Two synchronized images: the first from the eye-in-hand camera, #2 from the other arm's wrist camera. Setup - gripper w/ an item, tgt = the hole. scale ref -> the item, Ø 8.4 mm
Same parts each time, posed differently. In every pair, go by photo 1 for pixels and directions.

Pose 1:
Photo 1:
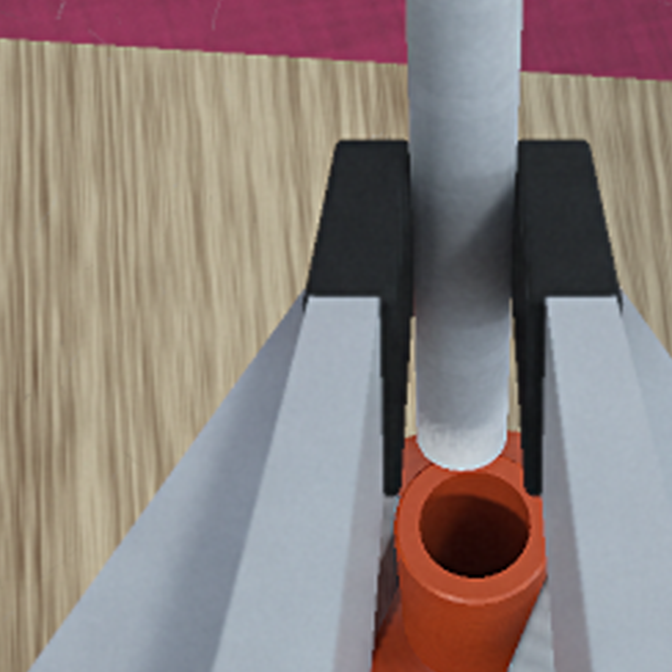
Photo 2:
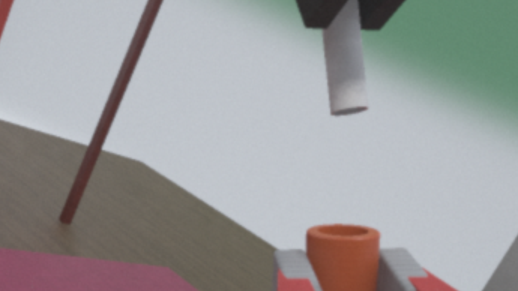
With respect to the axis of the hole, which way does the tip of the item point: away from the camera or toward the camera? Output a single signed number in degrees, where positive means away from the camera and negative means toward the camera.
-15.2
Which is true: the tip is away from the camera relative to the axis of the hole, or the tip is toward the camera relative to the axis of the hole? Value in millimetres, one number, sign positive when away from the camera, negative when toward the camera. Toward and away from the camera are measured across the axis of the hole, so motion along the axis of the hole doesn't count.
-1.9

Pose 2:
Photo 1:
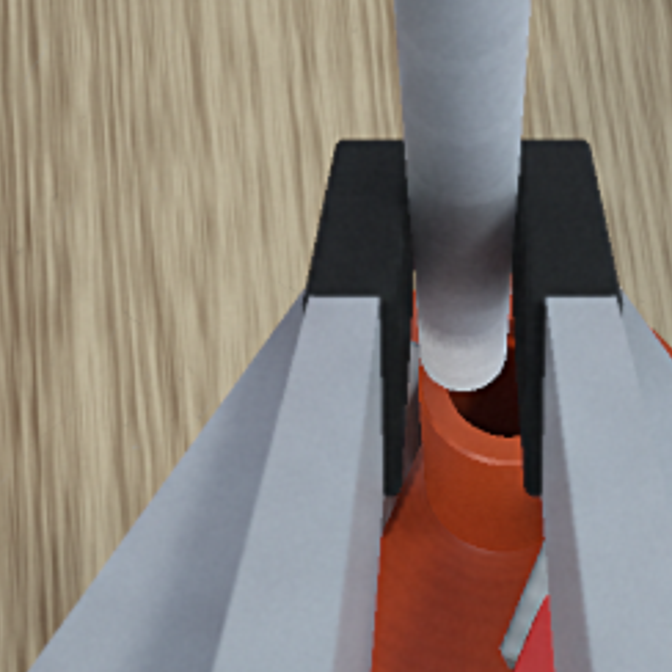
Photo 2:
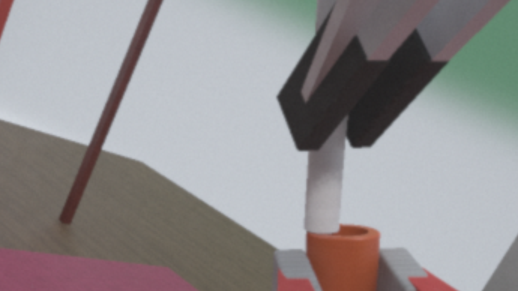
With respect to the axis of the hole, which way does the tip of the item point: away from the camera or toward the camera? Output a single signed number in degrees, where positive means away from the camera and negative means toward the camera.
2.0
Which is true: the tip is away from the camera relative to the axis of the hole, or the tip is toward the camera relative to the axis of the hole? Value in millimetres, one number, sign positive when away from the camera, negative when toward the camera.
2.5

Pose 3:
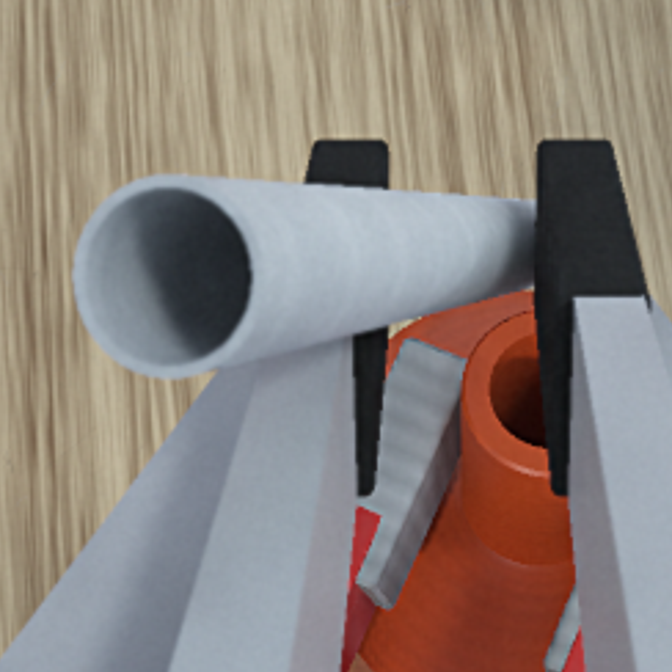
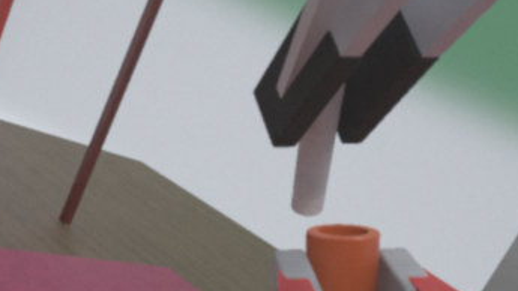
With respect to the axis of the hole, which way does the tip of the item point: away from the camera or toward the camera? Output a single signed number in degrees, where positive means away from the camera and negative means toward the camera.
29.0
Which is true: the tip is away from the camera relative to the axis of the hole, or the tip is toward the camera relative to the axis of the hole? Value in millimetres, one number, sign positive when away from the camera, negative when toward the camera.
13.6

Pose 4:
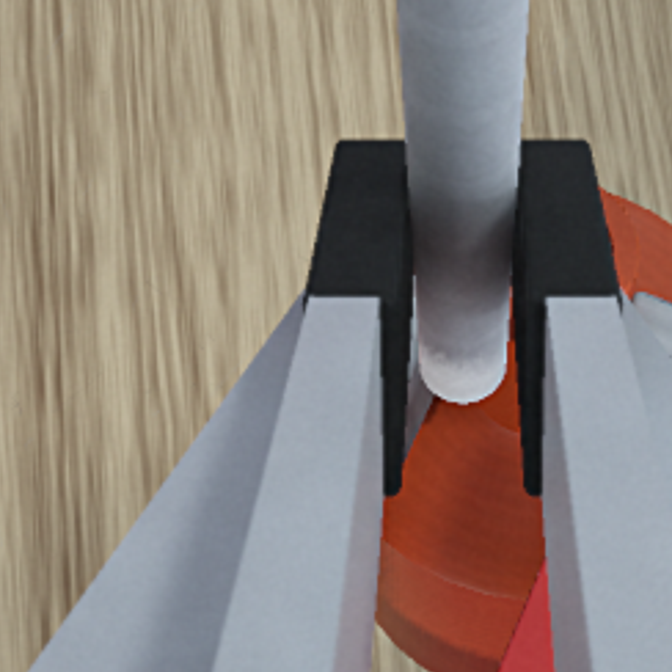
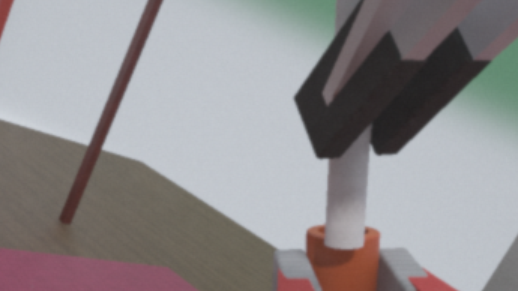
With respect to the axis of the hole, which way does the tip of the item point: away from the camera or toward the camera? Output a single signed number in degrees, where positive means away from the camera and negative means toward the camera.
0.0
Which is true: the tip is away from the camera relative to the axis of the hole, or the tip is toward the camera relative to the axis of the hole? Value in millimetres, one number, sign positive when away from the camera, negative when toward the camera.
-13.1

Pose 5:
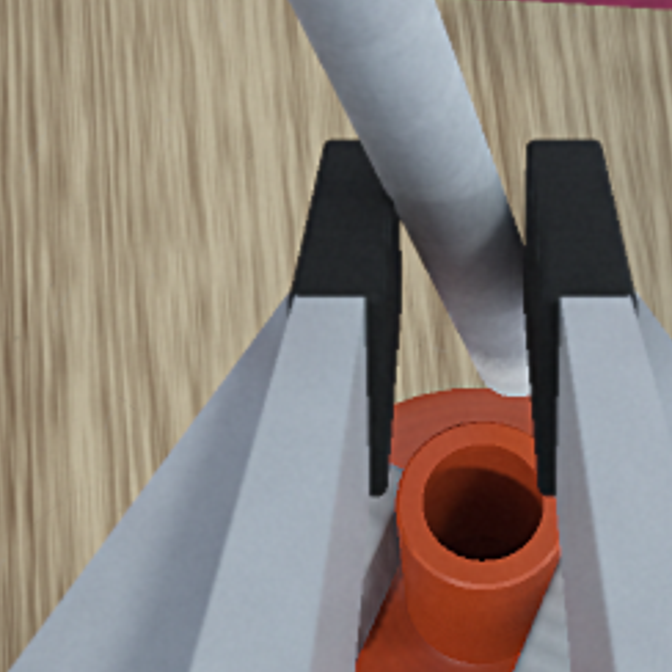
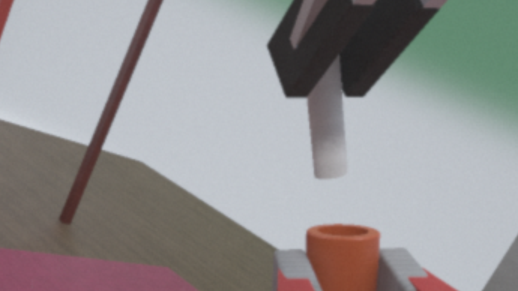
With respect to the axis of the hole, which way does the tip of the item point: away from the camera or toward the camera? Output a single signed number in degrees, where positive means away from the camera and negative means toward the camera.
3.1
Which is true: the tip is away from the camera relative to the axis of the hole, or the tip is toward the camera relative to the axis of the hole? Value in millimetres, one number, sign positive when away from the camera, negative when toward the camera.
10.7
